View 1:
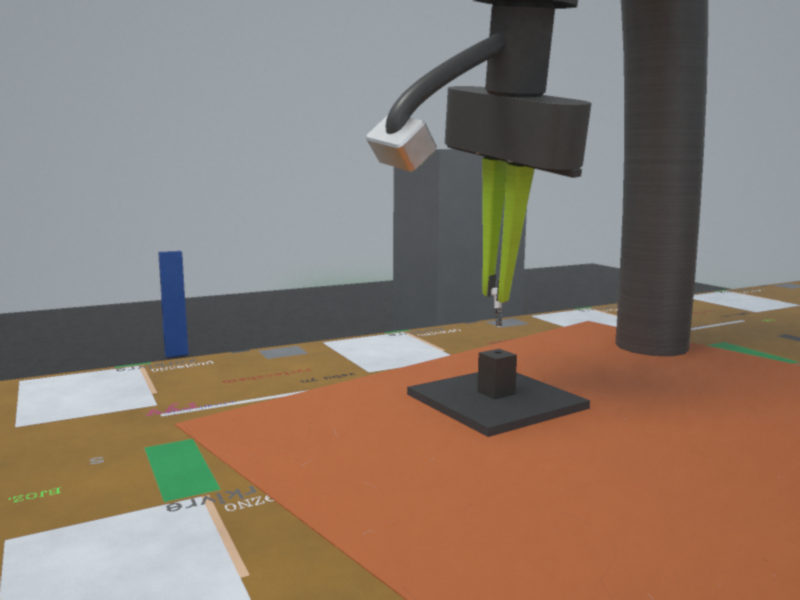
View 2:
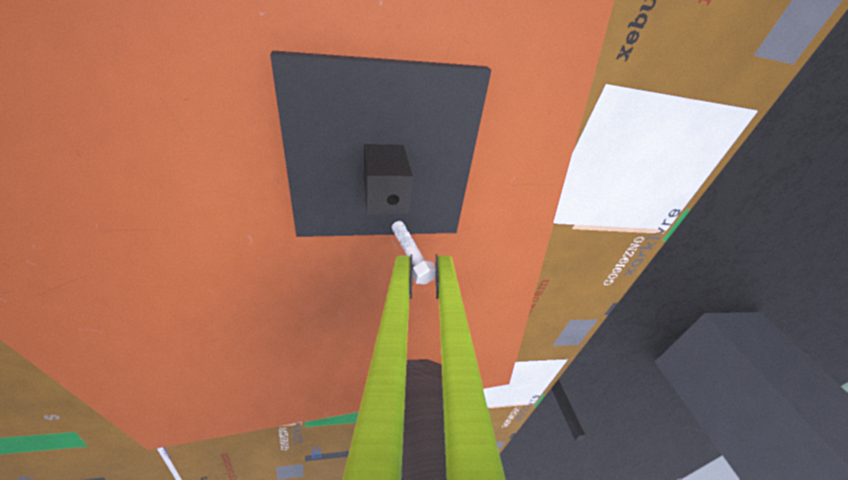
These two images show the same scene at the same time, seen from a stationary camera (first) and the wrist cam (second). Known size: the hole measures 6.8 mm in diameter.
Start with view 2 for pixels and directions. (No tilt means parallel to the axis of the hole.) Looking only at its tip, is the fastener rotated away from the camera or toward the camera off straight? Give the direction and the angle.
Toward the camera, 12°

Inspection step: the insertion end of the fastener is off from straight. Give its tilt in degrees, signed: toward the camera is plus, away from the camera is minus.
12°

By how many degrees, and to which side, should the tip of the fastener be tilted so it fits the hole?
15° to the right
